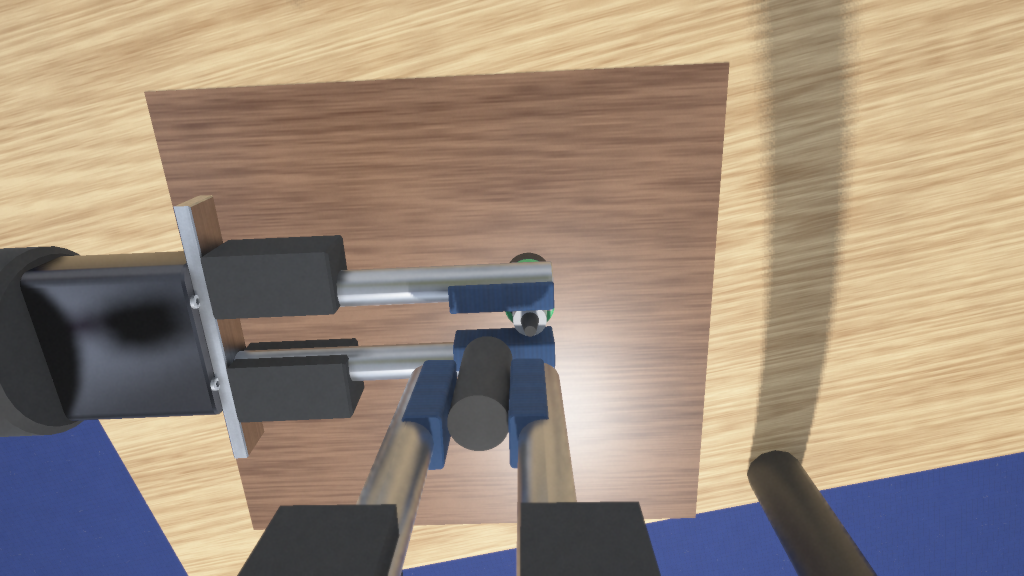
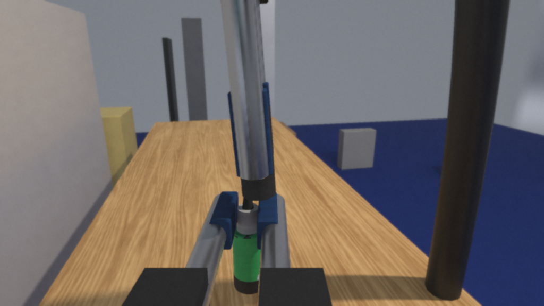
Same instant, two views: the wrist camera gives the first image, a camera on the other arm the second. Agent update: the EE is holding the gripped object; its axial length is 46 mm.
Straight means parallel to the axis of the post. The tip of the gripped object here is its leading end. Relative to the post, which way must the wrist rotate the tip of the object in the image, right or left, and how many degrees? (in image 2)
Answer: Left, 4 degrees
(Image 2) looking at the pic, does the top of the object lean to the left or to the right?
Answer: left
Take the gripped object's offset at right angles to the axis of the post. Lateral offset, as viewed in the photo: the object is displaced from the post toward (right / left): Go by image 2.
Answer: Right
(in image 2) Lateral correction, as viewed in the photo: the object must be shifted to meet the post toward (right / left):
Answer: Left
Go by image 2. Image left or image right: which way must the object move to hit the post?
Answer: Image left
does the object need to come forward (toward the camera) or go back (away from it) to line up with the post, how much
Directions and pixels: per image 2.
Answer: back, 16 mm
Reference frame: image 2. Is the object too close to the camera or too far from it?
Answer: Too close
